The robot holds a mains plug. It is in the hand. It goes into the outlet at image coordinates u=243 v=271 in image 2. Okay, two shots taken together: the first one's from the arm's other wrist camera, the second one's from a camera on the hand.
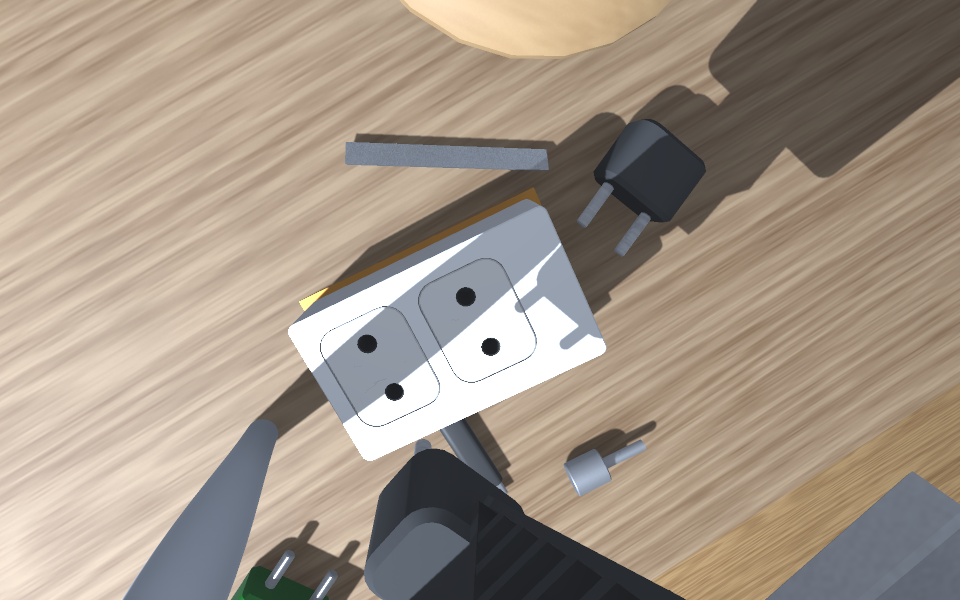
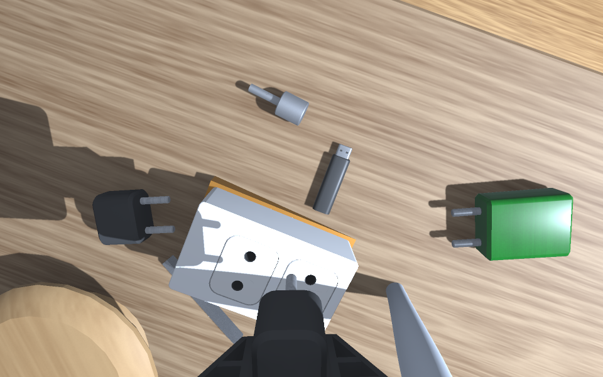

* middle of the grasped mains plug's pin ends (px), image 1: [451, 466]
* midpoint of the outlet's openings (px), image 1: [478, 322]
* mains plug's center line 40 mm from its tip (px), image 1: [453, 575]
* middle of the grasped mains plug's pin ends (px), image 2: [291, 298]
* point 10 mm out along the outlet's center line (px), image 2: [241, 280]
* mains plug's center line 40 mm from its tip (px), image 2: [289, 370]
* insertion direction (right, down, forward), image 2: [-0.03, -0.26, 0.97]
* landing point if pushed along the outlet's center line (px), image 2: [291, 253]
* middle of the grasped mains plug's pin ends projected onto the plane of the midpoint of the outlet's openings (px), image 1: [451, 397]

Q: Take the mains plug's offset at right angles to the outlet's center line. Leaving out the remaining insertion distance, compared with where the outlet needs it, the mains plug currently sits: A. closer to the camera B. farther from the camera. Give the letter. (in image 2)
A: A

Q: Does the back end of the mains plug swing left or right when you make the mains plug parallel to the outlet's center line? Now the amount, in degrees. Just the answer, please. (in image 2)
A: right, 1 degree

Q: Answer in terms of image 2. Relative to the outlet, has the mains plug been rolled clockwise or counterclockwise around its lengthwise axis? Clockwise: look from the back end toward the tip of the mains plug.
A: counterclockwise

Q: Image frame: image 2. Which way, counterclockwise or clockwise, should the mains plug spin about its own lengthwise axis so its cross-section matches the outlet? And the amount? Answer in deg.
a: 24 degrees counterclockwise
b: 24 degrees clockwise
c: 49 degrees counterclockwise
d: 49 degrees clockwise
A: b

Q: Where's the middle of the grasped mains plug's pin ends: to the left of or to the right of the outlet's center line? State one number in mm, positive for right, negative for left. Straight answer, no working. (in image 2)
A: 24

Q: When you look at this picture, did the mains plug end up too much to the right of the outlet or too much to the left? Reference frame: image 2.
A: right

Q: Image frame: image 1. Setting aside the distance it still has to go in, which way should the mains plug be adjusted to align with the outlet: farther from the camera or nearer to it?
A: Nearer

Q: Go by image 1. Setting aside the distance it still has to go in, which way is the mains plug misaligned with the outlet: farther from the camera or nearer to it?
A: Farther

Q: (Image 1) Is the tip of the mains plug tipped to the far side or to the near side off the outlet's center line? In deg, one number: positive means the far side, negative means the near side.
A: 1

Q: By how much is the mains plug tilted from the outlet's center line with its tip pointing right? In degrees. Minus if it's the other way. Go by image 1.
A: -1
